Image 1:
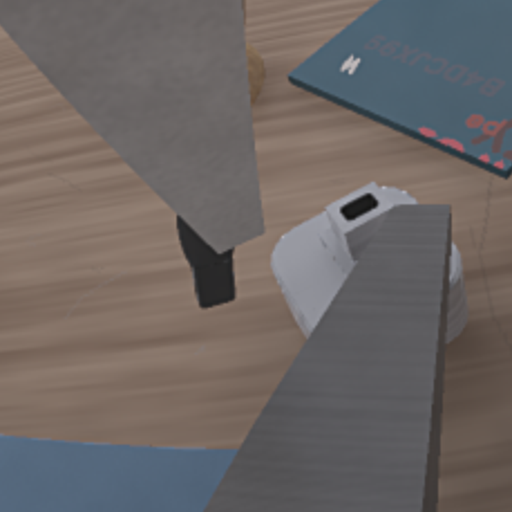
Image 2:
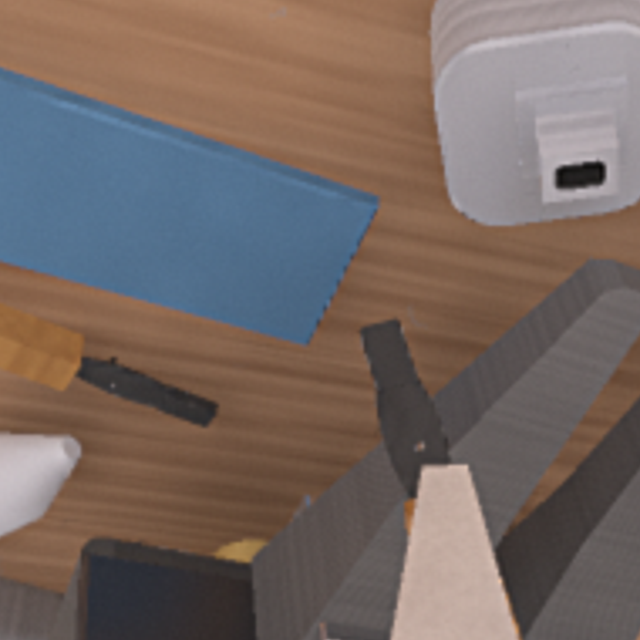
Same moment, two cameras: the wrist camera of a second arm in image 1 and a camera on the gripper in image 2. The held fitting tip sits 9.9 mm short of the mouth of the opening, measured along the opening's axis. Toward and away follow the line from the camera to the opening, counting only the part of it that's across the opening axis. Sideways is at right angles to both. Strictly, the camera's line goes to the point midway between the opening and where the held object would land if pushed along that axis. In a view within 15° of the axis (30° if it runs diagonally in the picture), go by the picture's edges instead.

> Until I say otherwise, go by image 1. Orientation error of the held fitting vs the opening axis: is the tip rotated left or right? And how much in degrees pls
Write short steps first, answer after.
Tip at [215, 296]
10 mm back along its center line: [210, 251]
If it were straight, that would be at [188, 249]
The difference has a component of 19.8 px right
At about 8.09 px/mm, that's 19.8 / 8.09 = 2.4 mm
Its back end leans asin(2.4 / 10) = 14° that way, so its tip points left
Answer: 14° left
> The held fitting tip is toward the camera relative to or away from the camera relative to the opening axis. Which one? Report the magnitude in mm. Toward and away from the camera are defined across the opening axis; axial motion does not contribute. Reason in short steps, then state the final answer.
Image 1: tip at [215, 296], opening at [359, 206]
Image 2: tip at [379, 329], opening at [580, 176]
Let g be the gap along the axis, d the offset away from image 1's camera, and s the offset to the right in image 1
s ≈ -23.8 mm
In image 1 it looks -6.2 mm out along the axis: 0.68 g + 0.73 d + 0.11 s = -6.2
In image 2 it looks 12.4 mm out along the axis: 0.65 g - 0.74 d + 0.18 s = 12.4
Solving: g = 9.7 mm, d = -14.0 mm
Answer: 14.0 mm toward
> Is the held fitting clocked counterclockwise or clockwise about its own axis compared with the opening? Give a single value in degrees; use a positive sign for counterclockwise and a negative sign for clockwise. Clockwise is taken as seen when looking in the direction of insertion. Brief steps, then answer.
Across its tip, its midline runs from [197, 301] to [234, 291]
Matched to the opening, that would run from [198, 303] to [233, 290]
So it's rolled about 6° clockwise
Answer: -6
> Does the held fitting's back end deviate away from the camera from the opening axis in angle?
no
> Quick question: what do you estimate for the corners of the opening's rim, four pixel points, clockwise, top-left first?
[339, 208], [369, 192], [378, 204], [348, 221]
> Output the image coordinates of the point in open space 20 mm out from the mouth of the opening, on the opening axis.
[333, 110]
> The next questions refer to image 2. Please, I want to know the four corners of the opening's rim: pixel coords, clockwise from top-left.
[556, 168], [603, 161], [603, 183], [557, 189]
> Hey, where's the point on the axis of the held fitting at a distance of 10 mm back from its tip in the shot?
[401, 397]
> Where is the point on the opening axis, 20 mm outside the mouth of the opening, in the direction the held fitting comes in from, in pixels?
[599, 303]
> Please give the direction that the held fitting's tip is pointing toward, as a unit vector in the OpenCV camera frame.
[-0.28, -0.89, 0.36]
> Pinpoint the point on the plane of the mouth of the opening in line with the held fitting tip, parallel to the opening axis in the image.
[378, 270]
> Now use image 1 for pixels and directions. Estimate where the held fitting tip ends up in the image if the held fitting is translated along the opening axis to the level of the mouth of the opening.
[239, 336]
